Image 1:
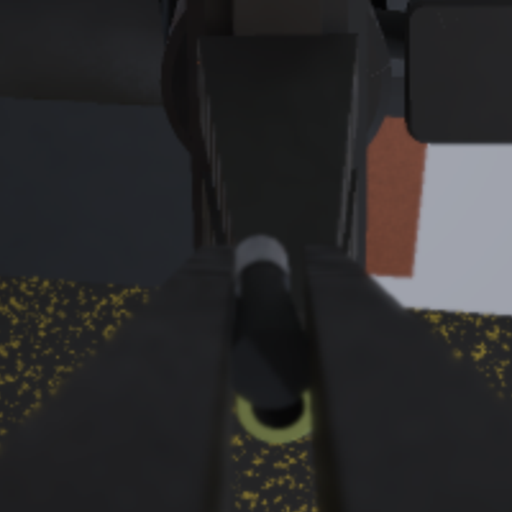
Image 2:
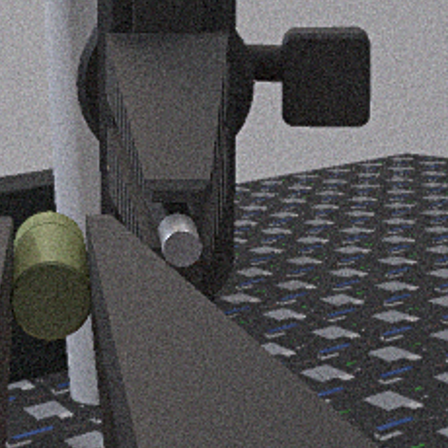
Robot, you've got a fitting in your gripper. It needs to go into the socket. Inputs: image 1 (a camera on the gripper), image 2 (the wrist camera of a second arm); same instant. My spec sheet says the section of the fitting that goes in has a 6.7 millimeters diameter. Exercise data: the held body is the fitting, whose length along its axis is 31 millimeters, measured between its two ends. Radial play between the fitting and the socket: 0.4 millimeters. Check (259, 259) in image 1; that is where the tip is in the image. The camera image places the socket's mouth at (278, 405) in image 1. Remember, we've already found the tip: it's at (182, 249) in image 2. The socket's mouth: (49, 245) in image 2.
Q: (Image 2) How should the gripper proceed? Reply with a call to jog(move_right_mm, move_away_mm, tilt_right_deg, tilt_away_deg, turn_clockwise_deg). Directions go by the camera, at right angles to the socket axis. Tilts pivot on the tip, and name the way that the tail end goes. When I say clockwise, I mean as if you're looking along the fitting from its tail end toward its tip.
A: jog(-21.6, -6.6, -2, 2, 0)
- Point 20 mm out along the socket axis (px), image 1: (280, 490)
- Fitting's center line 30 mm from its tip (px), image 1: (271, 363)
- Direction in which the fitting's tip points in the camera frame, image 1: [-0.05, -0.23, 0.97]
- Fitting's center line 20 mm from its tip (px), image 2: (171, 210)
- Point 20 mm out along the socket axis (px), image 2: (48, 210)
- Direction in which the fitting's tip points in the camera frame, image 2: [-0.02, 0.20, -0.98]
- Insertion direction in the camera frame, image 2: [0.02, 0.16, -0.99]
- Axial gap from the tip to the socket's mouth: 2 mm
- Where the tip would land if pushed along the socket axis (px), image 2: (184, 253)
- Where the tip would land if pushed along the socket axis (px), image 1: (259, 252)
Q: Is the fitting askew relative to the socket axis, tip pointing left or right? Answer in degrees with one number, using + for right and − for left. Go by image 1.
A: -2
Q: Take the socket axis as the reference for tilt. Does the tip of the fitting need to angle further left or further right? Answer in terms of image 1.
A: Further right
